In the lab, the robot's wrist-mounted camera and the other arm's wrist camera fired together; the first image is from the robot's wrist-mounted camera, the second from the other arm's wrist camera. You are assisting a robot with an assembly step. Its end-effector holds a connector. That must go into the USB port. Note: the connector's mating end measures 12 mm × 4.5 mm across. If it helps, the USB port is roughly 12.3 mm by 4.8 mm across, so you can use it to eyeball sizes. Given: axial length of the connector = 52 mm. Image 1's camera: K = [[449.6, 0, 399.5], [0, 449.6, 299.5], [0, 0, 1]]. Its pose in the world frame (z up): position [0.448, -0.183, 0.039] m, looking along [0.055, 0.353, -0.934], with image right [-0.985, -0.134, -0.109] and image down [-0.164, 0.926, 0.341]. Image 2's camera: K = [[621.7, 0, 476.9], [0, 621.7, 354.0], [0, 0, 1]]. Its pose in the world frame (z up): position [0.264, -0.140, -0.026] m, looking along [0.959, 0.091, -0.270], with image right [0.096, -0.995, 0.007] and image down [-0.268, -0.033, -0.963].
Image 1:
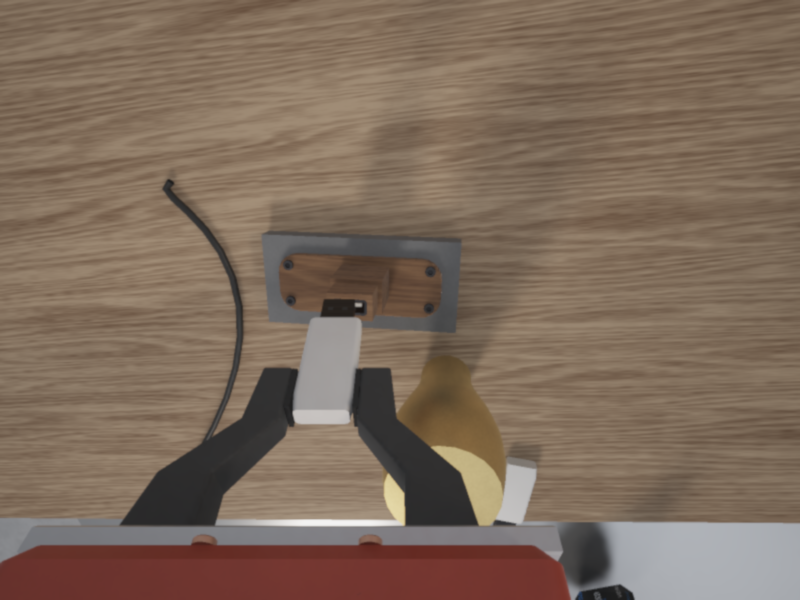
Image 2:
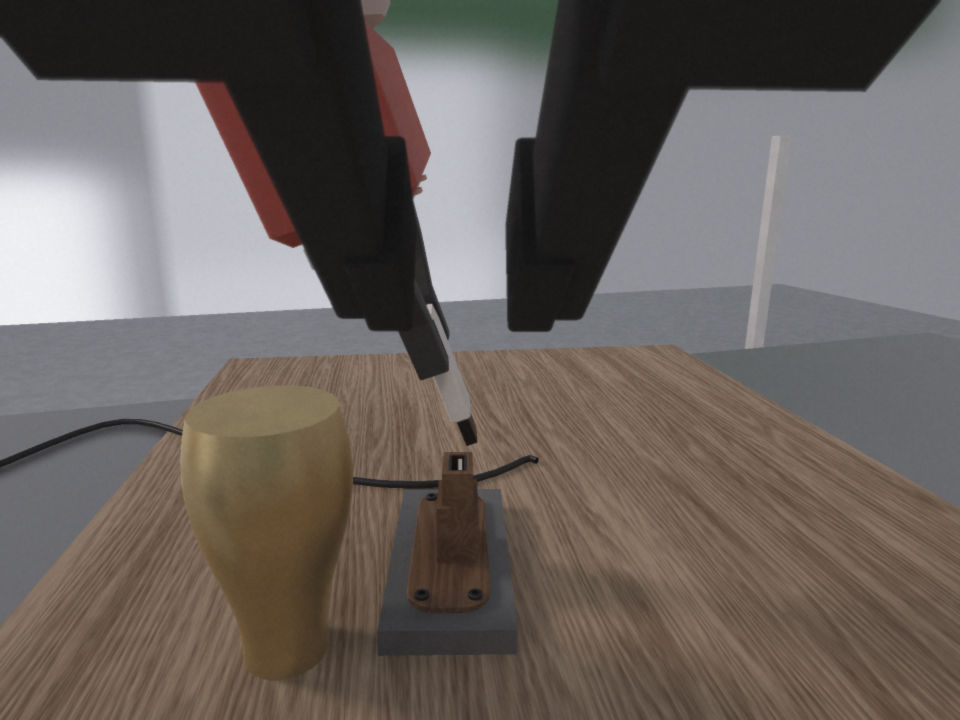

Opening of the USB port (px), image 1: (349, 307)
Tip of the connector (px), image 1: (339, 303)
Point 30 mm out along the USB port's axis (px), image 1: (331, 338)
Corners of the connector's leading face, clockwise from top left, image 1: (323, 298), (355, 298), (355, 307), (324, 307)
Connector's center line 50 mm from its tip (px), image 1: (322, 411)
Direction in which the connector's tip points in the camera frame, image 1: [0.00, -0.64, 0.77]
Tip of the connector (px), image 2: (471, 436)
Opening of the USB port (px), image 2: (457, 462)
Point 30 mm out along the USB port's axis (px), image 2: (457, 387)
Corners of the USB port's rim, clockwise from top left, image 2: (451, 455), (464, 455), (464, 469), (451, 469)
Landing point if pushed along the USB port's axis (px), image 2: (471, 460)
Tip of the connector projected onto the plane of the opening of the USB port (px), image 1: (345, 294)
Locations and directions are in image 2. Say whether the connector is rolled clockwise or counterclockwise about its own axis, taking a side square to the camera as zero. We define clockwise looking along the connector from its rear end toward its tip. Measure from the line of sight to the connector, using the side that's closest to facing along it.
Clockwise
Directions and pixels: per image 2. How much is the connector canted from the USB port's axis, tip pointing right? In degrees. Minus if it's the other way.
19
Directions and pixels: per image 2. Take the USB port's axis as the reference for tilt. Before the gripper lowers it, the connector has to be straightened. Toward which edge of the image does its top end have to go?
Right
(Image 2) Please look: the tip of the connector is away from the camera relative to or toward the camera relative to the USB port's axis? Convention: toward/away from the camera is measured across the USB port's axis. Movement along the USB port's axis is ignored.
Away
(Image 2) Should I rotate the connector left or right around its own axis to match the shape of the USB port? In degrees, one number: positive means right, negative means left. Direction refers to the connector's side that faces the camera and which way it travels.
0
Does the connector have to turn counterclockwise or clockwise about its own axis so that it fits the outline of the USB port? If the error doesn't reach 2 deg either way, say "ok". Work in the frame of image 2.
ok
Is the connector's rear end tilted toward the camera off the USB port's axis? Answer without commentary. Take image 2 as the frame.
Yes
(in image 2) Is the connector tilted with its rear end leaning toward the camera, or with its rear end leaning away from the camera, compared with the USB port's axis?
Toward
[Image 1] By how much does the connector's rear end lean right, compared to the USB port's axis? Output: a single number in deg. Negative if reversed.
6
